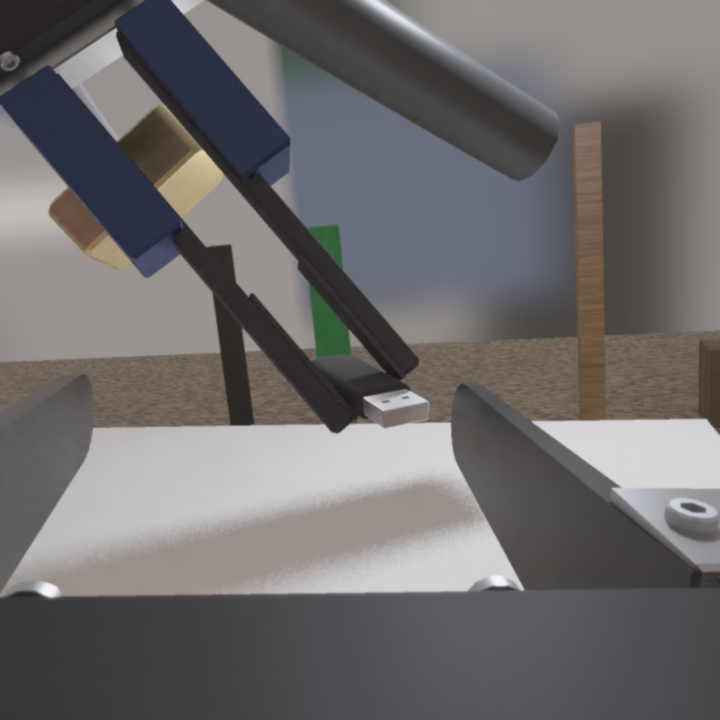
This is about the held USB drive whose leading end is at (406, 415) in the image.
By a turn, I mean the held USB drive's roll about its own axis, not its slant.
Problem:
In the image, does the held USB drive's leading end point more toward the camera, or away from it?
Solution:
Toward
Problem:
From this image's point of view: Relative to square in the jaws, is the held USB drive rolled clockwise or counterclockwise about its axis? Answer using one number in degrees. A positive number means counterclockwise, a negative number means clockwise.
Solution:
-31
